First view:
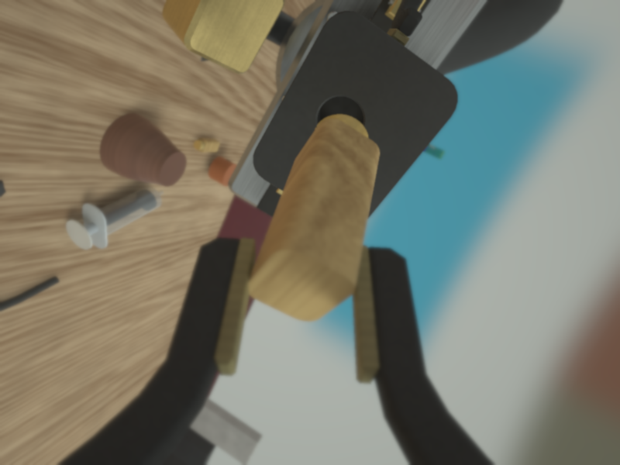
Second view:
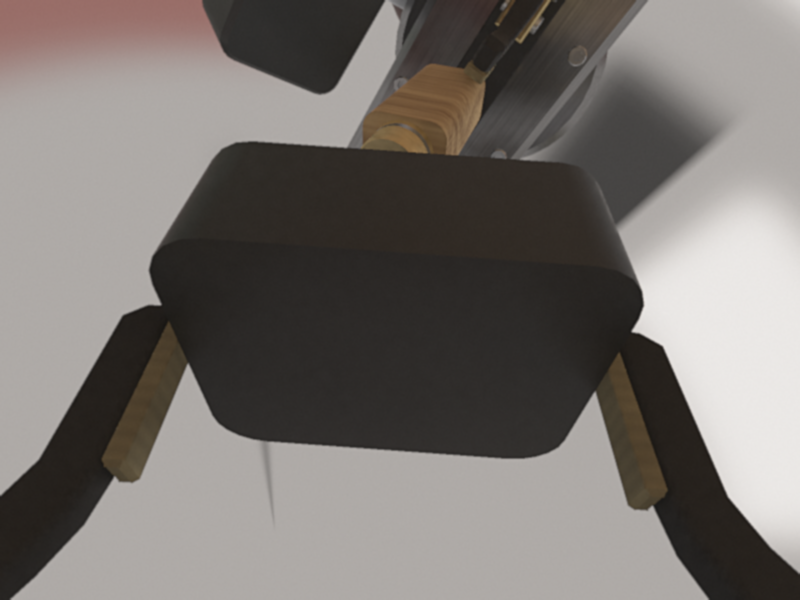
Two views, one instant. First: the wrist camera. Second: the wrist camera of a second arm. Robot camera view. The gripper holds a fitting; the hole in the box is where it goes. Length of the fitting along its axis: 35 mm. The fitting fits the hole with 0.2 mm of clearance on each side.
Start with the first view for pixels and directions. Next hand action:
Tilt the fitting's tail end 6° to the right and 17° toward the top of the picture, pivoting on its tip. Shift the fitting 1 mm to the left and 1 mm toward the bottom of the picture. Then guide it straight in.

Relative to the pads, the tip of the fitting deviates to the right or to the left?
right

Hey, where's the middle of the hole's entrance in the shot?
(340, 120)

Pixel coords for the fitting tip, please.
(341, 138)

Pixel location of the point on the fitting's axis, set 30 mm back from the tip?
(306, 259)

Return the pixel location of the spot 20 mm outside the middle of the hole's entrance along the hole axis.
(335, 145)

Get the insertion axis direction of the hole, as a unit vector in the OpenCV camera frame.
[0.12, -0.49, 0.86]

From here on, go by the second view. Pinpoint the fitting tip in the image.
(387, 171)

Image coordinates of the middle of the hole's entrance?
(387, 251)

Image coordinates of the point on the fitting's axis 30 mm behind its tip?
(443, 104)

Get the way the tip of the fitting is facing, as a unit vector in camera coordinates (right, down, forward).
[-0.35, 0.62, -0.70]

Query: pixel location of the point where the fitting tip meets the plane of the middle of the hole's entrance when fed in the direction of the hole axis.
(375, 252)

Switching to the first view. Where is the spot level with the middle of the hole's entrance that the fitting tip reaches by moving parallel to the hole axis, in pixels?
(344, 116)

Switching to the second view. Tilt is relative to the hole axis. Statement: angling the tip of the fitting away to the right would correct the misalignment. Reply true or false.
true
